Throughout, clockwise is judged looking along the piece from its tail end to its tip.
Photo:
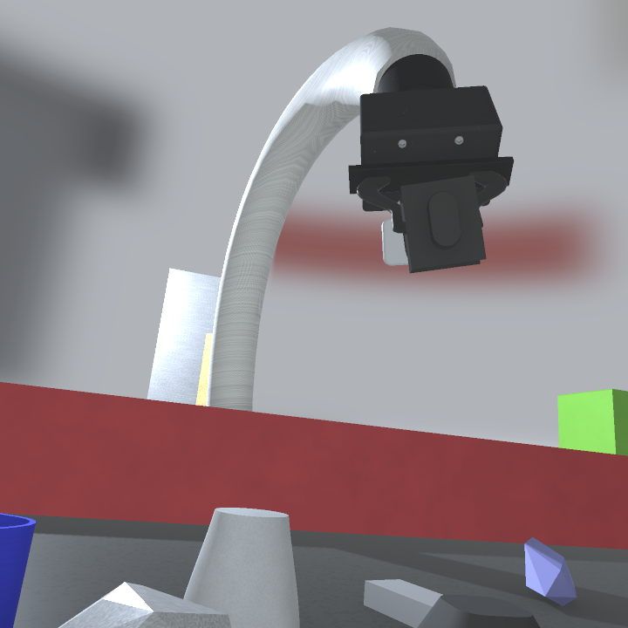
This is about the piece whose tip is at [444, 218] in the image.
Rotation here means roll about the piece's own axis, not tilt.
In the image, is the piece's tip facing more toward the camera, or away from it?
toward

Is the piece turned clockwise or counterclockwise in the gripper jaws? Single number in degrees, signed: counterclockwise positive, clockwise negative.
-5.8
